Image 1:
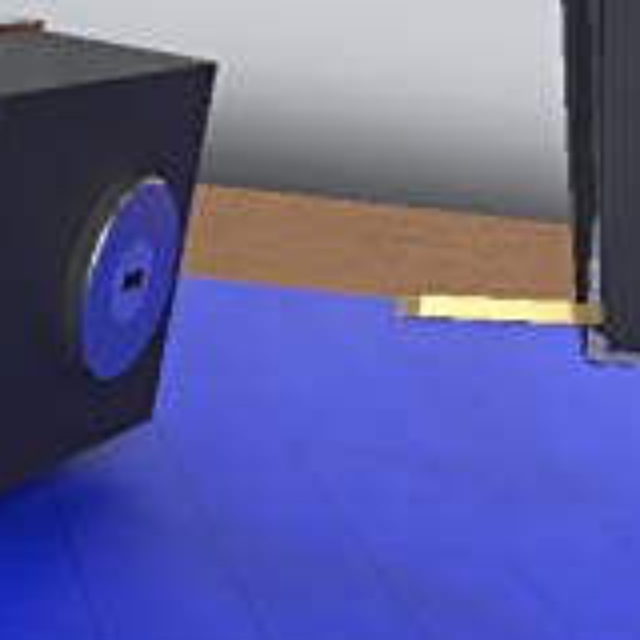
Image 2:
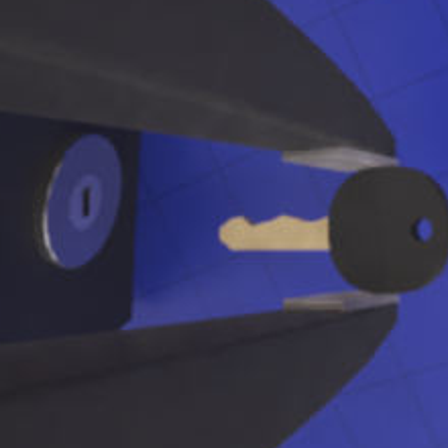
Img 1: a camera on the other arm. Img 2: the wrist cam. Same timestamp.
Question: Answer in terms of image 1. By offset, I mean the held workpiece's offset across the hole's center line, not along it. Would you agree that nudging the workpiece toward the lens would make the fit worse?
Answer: No

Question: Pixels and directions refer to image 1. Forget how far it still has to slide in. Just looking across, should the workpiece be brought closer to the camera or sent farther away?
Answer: closer

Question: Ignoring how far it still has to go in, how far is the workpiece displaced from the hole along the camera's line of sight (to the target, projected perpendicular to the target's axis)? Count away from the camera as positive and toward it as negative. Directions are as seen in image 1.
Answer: +1.7 mm

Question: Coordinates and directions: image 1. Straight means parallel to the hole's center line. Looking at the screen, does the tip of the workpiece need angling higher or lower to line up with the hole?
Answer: Higher

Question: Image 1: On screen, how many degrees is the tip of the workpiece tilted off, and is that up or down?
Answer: 11.7°, down

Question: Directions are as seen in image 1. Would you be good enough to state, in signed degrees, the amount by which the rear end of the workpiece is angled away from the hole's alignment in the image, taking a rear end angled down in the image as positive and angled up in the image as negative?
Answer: -11.7°

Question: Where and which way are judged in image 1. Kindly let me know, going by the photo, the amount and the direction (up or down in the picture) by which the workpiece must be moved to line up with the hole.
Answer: Down, 5.7 mm

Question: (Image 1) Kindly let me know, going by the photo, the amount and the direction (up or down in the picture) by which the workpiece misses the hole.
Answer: Up, 5.7 mm

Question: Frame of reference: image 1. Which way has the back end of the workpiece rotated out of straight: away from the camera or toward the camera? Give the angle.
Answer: Away from the camera, 14.9°

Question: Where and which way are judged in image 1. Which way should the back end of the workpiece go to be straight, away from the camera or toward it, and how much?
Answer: Toward the camera, 14.9 degrees.

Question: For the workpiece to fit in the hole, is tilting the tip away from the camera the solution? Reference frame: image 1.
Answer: Yes
